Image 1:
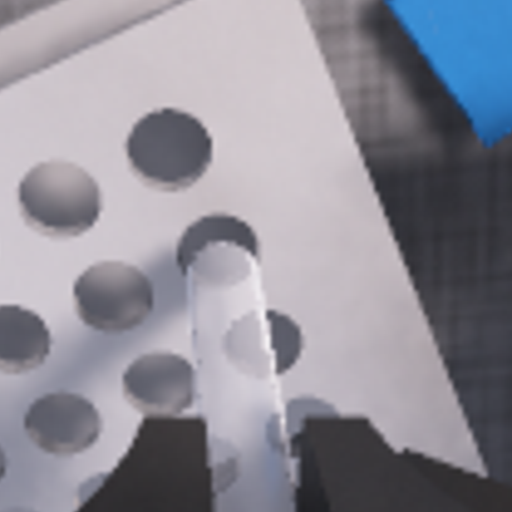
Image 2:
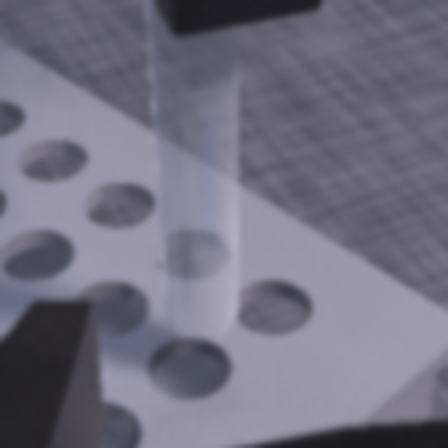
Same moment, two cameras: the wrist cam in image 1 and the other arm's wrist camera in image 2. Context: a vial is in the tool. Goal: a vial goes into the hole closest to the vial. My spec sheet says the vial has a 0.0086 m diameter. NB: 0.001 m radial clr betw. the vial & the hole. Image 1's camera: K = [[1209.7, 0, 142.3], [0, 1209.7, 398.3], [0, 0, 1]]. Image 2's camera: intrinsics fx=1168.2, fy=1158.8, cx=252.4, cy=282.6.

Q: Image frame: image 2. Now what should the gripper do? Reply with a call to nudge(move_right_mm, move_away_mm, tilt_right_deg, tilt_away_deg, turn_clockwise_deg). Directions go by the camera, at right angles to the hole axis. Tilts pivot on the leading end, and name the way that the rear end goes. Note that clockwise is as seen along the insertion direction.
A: nudge(-1.6, -0.5, 0, 0, 0)
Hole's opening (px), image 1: (218,252)
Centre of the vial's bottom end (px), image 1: (222,271)
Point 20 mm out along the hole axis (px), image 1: (227,329)
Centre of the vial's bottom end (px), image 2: (200,316)
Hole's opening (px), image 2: (189,367)
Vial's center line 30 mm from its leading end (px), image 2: (194,111)
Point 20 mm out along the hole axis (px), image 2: (184,249)
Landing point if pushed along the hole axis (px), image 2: (202,364)
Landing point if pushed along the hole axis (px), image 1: (218,240)
